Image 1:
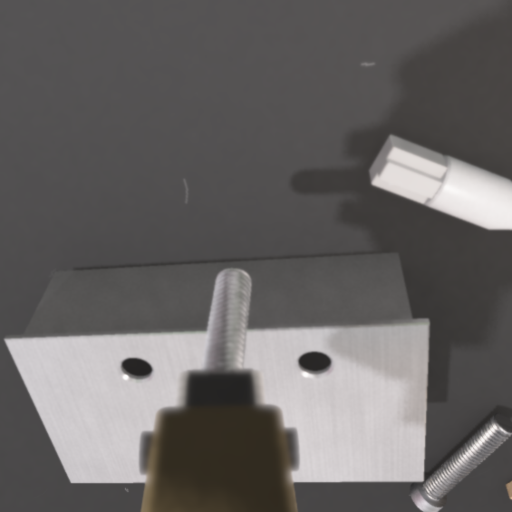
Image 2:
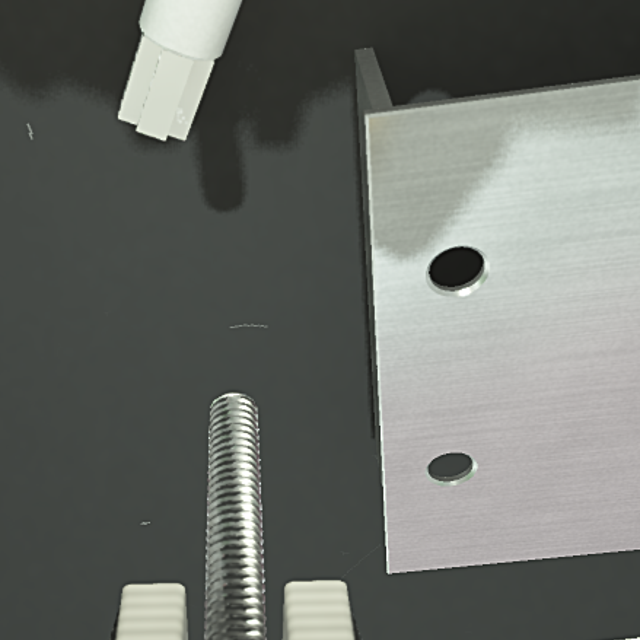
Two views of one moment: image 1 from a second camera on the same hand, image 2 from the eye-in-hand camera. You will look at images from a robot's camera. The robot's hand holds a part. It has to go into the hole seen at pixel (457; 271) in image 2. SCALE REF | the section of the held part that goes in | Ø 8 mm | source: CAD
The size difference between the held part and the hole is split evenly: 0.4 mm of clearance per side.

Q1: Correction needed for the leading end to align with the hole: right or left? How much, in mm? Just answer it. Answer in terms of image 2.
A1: 39 mm right

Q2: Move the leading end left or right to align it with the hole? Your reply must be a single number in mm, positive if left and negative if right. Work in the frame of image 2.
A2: -39

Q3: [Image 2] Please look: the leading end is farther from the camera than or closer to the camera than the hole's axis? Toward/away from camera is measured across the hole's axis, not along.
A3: Farther

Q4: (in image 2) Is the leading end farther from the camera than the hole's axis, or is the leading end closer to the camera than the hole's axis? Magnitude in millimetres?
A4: 13 mm farther
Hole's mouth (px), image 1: [314, 364]
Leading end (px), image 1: [233, 280]
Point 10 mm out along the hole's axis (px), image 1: [315, 396]
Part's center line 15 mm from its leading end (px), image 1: [227, 329]
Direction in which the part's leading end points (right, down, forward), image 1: [0.08, -0.54, 0.84]
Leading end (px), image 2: [233, 408]
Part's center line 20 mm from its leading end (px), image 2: [234, 508]
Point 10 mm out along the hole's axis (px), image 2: [472, 312]
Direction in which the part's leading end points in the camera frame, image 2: [-0.03, -0.63, 0.78]
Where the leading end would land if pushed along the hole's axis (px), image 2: [233, 368]
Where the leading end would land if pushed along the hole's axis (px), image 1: [237, 254]
